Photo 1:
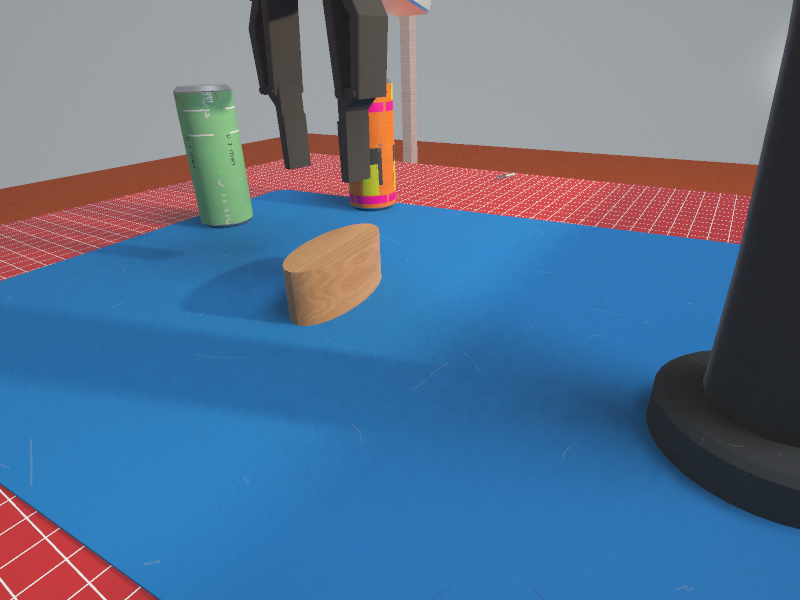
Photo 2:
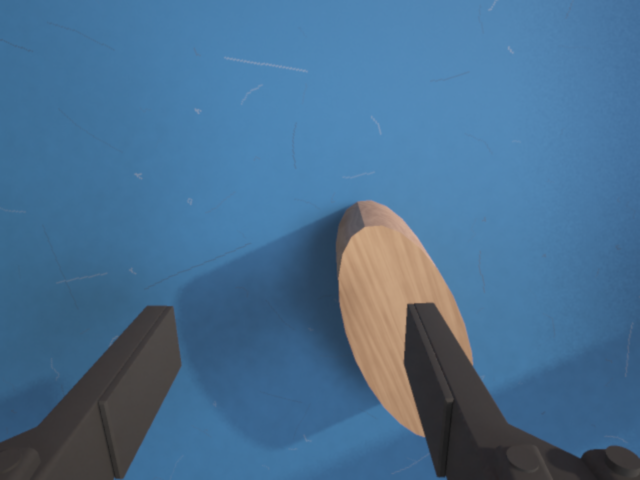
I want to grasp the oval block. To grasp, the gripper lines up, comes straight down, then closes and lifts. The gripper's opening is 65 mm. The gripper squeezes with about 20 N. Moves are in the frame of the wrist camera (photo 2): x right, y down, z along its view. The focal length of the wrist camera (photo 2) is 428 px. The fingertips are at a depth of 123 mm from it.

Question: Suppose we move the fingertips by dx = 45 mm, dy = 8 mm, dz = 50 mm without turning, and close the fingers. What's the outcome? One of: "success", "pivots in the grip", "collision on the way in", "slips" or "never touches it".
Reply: success

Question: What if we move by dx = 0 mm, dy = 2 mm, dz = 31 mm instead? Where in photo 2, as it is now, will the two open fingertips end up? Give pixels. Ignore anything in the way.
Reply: [206, 322] and [387, 321]

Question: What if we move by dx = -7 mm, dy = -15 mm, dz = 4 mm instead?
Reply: [158, 282] and [378, 280]
